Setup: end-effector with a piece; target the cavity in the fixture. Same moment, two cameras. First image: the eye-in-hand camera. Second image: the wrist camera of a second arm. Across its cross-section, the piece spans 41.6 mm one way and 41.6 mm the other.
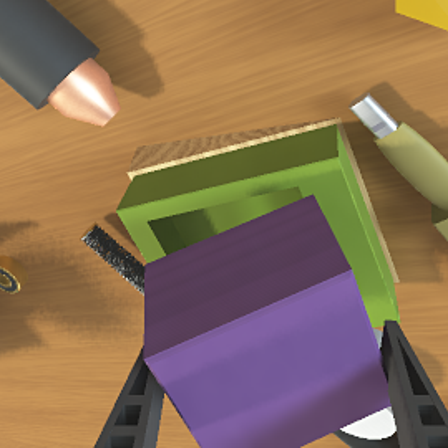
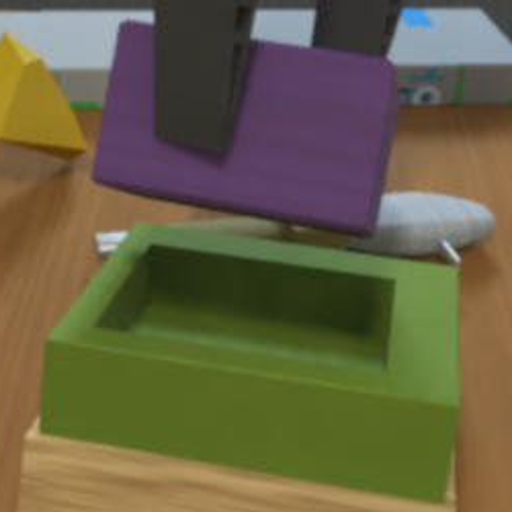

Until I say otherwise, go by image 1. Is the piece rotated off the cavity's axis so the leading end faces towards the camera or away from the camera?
Away
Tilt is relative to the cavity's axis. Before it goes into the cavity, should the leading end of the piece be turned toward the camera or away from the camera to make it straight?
toward
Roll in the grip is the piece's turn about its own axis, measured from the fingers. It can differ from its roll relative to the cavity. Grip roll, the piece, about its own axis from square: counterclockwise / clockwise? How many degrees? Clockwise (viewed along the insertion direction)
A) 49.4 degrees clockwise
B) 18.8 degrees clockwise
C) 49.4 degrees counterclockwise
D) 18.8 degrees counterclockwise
D
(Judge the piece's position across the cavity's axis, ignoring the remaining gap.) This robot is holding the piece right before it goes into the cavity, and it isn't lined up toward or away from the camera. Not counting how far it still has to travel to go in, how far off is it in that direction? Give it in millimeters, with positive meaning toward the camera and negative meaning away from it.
+6 mm
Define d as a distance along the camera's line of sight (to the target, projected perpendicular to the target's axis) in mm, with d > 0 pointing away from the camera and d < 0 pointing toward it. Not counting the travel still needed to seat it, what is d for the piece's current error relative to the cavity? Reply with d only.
-6
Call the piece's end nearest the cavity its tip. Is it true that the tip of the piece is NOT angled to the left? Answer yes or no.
no
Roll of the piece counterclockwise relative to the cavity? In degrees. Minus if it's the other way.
-2.2
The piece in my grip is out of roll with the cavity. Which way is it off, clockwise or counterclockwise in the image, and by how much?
Clockwise, by 2.2°.
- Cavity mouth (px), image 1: [249, 264]
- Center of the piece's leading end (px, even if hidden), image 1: [257, 287]
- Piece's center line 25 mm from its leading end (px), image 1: [283, 383]
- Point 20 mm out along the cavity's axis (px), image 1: [239, 330]
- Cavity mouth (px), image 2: [255, 301]
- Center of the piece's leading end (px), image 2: [241, 213]
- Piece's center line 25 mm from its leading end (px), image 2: [269, 62]
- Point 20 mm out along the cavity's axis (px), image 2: [268, 182]
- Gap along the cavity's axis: 13 mm
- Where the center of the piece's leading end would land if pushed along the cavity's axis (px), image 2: [233, 286]
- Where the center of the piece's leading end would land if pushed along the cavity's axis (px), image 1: [262, 248]
